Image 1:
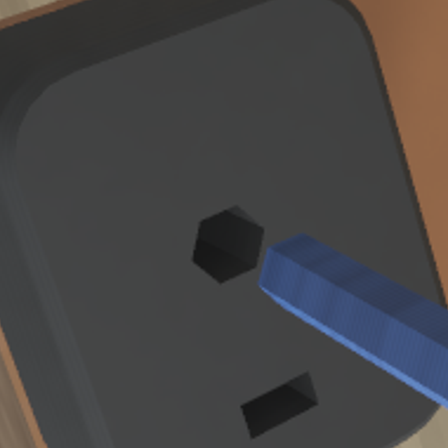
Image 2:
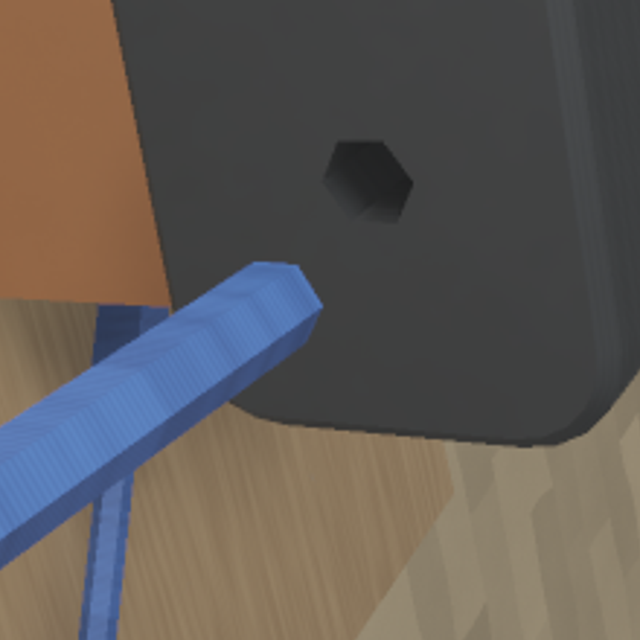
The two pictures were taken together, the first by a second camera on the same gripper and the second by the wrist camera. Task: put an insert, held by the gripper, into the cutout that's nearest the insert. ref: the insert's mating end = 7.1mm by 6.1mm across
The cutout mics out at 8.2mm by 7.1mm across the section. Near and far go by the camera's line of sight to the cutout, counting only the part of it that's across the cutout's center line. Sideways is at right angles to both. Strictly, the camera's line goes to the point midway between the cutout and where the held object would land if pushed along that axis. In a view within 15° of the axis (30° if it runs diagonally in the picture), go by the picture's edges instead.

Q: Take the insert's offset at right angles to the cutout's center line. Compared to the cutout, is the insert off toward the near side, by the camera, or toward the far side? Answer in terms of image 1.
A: Toward the near side, 3 mm.
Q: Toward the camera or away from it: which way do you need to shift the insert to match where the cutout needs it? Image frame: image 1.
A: Away
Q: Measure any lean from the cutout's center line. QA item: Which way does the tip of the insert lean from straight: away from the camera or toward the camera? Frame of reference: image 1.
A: The tip leans 4° toward the camera.
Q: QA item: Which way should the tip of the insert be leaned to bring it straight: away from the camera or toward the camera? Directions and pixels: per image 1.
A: The tip should be leaned 4° away from the camera.
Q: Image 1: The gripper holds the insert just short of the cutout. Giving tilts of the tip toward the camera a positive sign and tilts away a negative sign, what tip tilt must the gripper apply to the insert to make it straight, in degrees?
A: -4°
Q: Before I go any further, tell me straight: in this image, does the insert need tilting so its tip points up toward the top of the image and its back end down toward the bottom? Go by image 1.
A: No
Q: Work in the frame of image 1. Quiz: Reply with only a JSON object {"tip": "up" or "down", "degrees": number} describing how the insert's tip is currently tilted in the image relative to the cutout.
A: {"tip": "up", "degrees": 2}
